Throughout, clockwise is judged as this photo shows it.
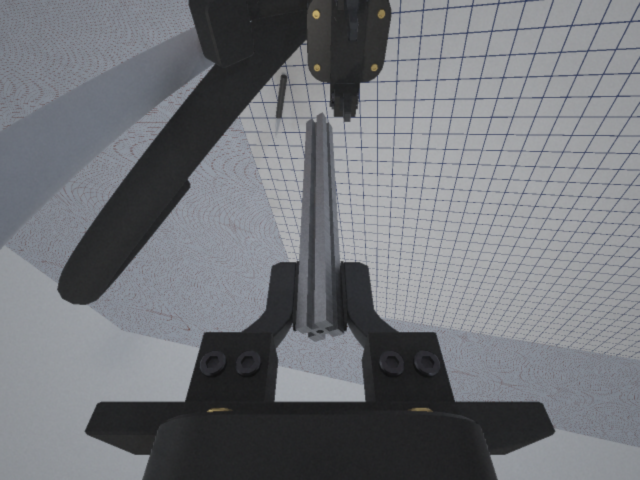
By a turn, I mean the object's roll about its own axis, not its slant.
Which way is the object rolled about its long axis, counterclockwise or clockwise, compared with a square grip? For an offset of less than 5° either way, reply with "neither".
counterclockwise

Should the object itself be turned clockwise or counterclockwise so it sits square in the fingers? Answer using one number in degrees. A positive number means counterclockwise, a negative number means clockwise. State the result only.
-32
